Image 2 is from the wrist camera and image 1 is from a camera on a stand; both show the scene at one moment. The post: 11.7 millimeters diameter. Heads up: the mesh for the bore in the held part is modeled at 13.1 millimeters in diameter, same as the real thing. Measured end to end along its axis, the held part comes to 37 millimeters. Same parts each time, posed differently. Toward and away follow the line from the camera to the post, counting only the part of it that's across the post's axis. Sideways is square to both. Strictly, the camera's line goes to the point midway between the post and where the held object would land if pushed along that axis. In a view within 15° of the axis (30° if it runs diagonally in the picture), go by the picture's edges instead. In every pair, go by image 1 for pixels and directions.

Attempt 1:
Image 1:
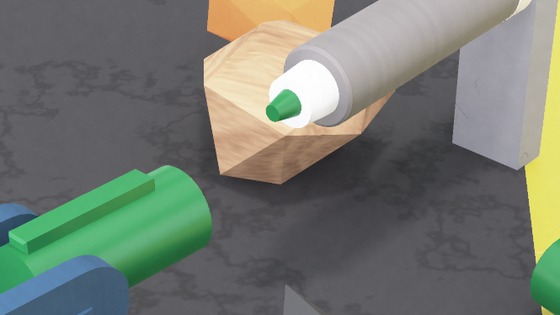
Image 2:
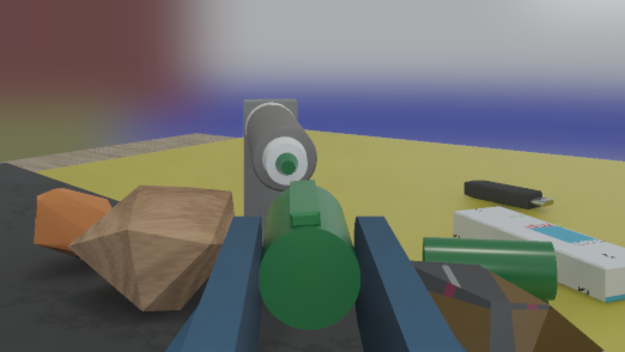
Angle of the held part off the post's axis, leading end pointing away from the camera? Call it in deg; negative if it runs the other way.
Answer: -3

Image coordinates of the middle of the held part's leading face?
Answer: [182, 207]

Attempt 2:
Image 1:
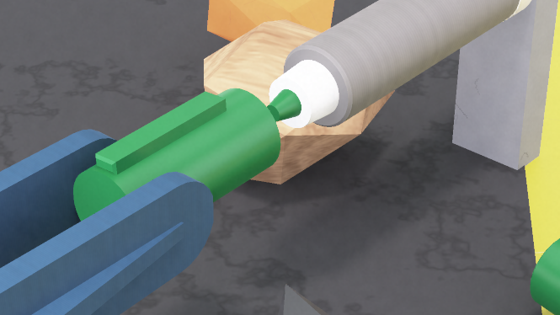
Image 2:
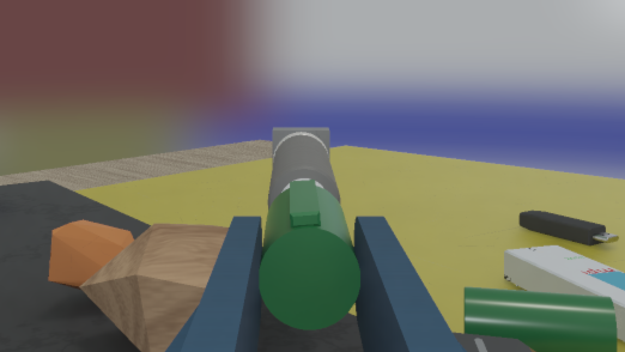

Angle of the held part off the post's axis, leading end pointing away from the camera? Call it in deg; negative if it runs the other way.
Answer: 0

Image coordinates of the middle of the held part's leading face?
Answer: [247, 128]
